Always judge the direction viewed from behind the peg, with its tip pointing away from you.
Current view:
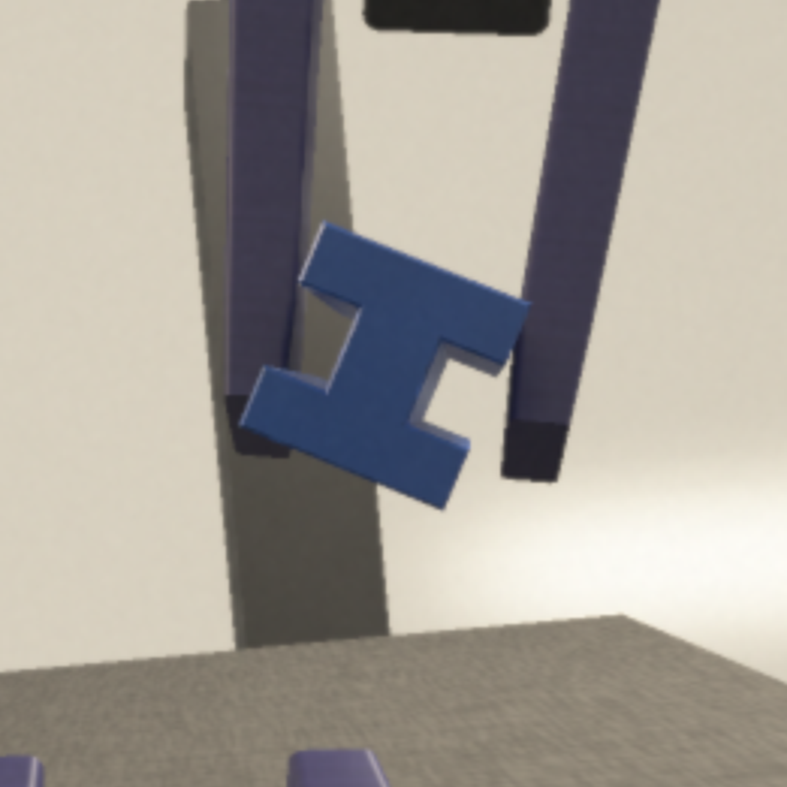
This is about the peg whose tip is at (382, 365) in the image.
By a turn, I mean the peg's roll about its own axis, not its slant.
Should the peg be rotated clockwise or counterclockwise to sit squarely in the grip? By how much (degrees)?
Clockwise, 17.3°

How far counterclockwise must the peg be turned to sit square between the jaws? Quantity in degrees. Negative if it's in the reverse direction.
-17.3
